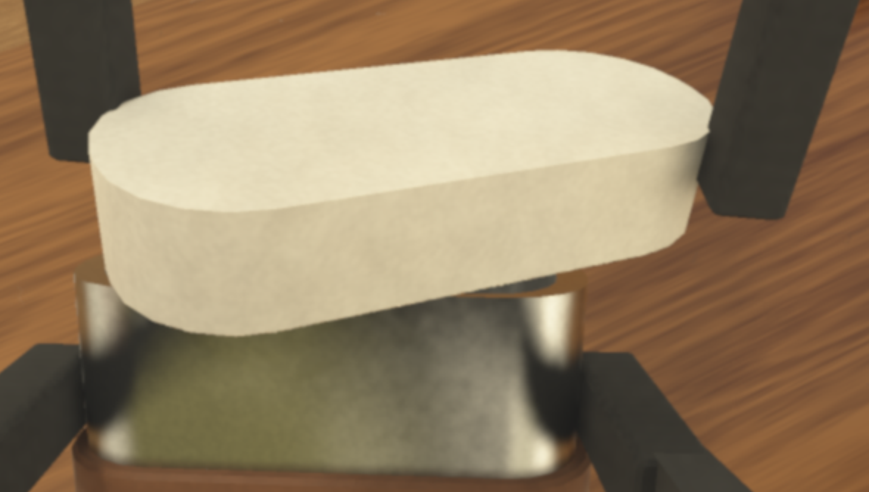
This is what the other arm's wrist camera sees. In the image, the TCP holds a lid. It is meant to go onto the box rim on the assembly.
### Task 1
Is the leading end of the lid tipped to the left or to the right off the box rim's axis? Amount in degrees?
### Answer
left, 2°
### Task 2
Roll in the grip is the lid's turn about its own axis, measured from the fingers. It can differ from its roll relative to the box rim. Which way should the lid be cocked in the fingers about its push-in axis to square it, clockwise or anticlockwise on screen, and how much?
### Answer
clockwise, 28°
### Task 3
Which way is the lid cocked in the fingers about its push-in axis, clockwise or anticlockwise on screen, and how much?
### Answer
anticlockwise, 28°
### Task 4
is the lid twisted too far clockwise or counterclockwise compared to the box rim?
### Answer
counterclockwise
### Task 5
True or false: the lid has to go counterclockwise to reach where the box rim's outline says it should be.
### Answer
False.
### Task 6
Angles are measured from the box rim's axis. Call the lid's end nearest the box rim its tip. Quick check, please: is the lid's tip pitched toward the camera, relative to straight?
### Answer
No
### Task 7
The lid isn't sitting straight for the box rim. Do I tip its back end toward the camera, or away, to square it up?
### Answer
Away
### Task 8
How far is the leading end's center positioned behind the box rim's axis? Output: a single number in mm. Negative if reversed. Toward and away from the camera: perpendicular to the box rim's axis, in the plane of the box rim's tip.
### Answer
-4.8
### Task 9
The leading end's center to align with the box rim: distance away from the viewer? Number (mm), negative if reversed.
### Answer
4.8
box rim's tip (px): (332, 269)
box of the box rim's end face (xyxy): [73, 245, 588, 297]
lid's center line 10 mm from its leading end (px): (424, 138)
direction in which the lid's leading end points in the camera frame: [-0.07, 0.82, 0.57]
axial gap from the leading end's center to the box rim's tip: 6.1 mm
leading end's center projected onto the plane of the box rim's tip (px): (416, 280)
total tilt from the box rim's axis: 19°
